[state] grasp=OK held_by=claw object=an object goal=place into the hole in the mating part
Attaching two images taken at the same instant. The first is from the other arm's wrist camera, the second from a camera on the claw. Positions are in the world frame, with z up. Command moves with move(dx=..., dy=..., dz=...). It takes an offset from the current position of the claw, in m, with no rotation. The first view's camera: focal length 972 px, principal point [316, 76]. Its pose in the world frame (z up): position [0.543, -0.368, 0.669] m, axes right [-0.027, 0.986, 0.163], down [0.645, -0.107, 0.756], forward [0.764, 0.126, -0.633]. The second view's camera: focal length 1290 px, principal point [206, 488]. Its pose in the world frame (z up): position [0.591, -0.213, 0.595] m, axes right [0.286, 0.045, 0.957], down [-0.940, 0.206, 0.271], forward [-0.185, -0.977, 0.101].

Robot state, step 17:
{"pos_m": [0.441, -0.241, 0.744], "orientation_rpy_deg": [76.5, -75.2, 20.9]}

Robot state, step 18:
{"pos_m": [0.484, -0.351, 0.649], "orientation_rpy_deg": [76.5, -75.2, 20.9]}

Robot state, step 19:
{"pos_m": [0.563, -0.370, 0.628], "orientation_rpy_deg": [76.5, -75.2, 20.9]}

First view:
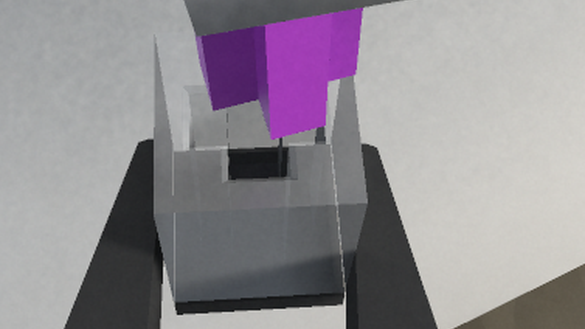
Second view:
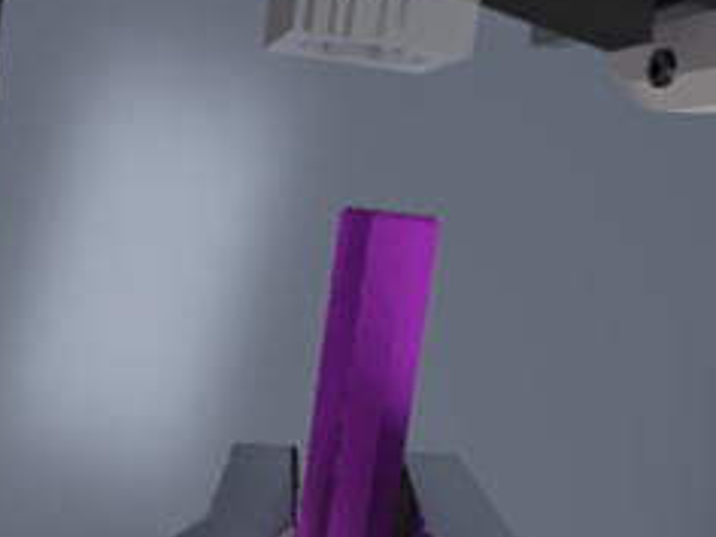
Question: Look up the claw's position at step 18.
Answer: [0.484, -0.351, 0.649]
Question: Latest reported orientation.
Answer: [76.5, -75.2, 20.9]
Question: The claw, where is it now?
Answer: [0.563, -0.370, 0.628]
